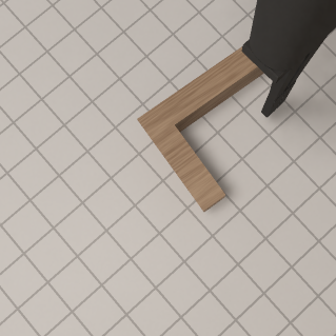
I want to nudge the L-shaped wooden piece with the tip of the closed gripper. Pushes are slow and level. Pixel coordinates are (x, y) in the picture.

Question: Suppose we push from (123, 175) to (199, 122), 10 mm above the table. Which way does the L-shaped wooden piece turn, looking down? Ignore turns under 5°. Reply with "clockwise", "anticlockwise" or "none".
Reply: none
